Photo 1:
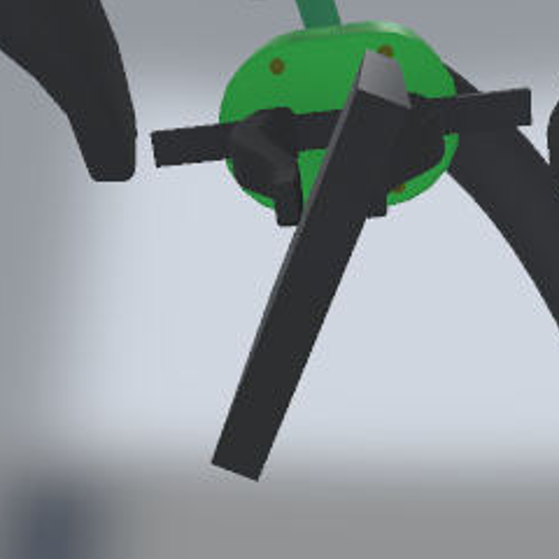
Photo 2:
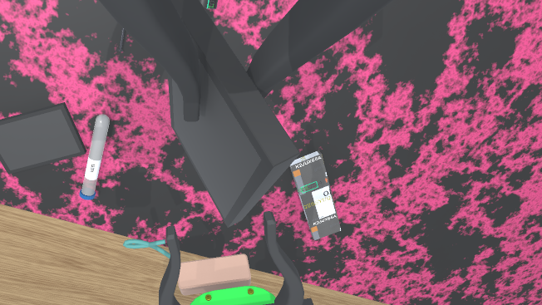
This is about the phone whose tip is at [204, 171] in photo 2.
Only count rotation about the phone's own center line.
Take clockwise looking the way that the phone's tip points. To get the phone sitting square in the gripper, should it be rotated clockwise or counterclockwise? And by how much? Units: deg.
clockwise, 28°
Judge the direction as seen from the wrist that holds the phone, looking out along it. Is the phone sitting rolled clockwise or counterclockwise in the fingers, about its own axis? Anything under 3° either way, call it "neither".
counterclockwise
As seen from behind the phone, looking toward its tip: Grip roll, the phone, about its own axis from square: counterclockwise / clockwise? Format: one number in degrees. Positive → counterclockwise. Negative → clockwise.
28
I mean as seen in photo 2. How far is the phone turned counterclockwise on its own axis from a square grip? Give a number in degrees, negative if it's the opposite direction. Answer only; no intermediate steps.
28
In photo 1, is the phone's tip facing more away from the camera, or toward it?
toward
